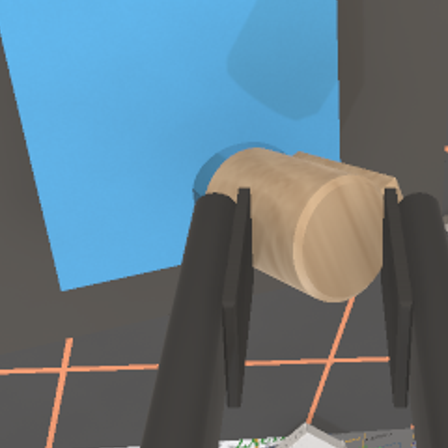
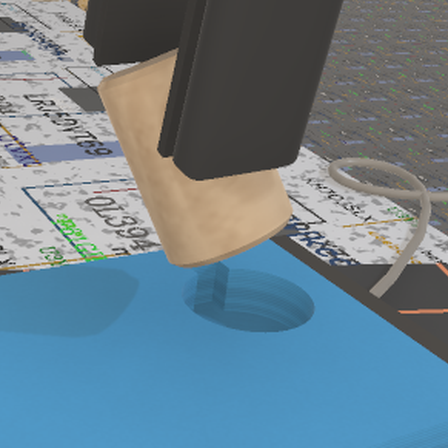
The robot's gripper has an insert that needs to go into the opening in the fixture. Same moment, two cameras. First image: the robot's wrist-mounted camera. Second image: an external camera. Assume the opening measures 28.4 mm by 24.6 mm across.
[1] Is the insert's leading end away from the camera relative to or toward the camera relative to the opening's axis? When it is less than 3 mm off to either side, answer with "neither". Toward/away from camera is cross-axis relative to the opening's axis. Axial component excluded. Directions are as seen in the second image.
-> Toward

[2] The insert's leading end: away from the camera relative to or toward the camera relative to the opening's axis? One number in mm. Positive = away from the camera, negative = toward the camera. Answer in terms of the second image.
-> -5.1

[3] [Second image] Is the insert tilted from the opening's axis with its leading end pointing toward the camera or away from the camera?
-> Toward

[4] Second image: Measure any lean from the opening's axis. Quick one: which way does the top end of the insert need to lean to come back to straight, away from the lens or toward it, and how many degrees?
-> Toward the lens, 8°

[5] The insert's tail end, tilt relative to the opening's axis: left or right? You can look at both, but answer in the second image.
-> Left

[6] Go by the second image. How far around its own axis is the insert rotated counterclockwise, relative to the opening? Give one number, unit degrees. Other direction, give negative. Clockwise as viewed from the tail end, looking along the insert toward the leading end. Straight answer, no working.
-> 13
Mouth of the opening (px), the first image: [245, 185]
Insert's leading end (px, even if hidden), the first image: [248, 201]
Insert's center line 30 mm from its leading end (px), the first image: [334, 234]
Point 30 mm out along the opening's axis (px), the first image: [274, 275]
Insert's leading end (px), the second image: [233, 240]
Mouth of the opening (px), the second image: [248, 298]
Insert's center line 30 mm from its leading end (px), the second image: [168, 81]
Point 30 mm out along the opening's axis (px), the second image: [270, 143]
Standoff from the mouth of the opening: 13.2 mm
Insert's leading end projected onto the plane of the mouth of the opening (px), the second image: [223, 308]
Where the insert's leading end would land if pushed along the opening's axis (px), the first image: [236, 165]
